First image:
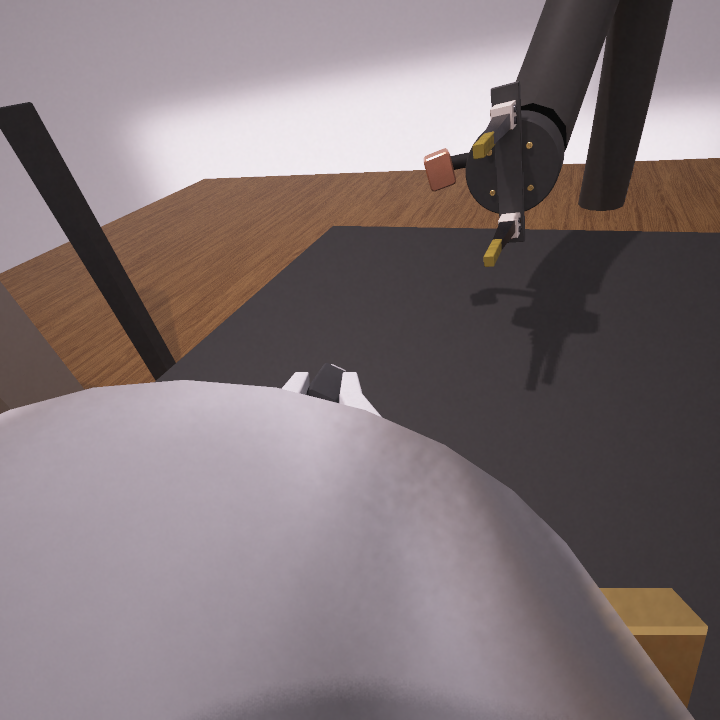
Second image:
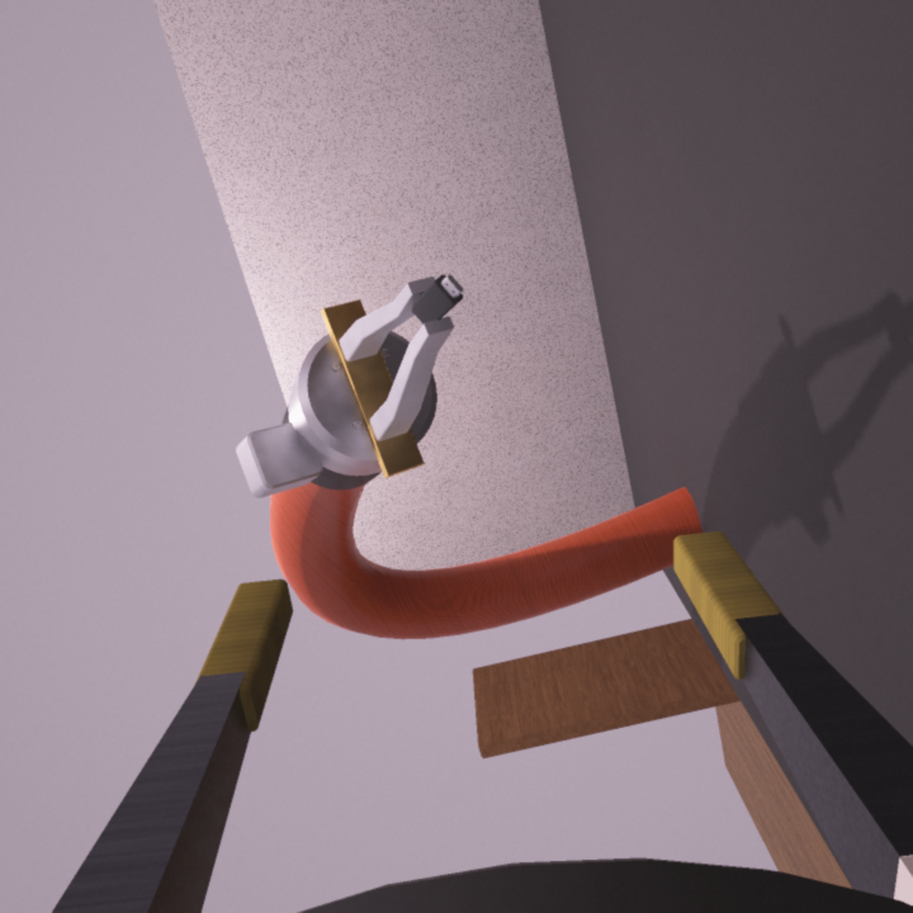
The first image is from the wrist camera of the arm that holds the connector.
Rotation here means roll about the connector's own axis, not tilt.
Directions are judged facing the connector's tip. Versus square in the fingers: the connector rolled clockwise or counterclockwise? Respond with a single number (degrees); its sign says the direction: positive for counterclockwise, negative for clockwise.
+24
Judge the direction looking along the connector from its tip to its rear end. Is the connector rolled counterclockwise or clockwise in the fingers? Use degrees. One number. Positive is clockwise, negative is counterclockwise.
-24
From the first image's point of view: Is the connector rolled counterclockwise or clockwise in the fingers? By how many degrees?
clockwise, 24 deg
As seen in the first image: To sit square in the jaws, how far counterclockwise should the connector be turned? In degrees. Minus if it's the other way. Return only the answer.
+24
